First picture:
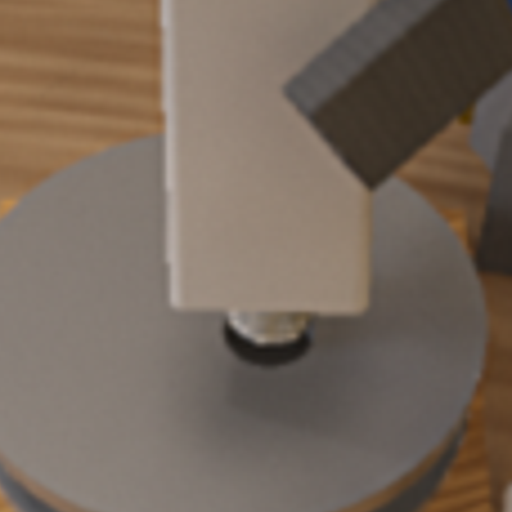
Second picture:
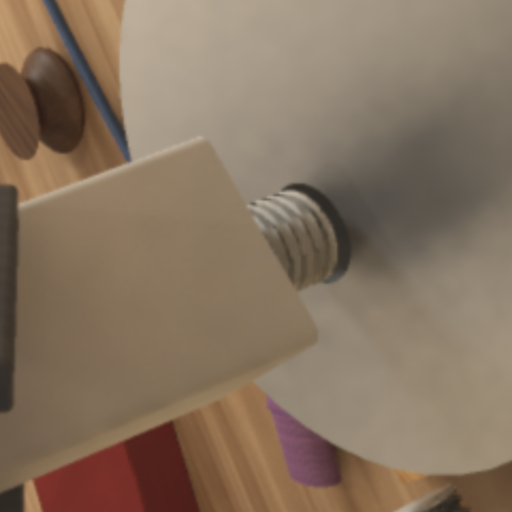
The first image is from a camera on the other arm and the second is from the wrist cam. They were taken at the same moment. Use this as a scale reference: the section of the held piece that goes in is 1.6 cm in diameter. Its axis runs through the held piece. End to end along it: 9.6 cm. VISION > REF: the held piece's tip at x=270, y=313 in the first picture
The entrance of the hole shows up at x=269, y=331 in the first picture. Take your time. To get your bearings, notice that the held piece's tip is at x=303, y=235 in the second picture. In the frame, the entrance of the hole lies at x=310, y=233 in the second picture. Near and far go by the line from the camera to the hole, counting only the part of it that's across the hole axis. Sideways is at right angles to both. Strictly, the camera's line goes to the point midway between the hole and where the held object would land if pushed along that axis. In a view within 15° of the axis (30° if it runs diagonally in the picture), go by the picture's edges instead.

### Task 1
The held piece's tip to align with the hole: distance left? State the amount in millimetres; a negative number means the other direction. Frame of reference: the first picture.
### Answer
0
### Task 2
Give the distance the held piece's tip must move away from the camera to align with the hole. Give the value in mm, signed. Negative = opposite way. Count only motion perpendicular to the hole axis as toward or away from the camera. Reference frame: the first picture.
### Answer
-2
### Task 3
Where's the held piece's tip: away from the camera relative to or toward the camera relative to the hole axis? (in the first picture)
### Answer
away
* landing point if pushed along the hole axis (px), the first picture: x=270, y=323
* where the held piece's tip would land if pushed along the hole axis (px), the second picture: x=316, y=229
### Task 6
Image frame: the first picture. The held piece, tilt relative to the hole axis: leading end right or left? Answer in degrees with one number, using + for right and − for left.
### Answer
0
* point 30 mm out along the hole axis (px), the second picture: x=166, y=293
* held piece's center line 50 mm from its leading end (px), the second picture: x=40, y=340
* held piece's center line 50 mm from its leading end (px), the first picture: x=272, y=109
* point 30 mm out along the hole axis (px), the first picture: x=271, y=220
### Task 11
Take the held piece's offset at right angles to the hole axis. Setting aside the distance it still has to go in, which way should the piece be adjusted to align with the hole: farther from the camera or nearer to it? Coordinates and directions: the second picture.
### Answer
Farther
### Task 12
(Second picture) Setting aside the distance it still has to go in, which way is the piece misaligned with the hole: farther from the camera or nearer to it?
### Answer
Nearer
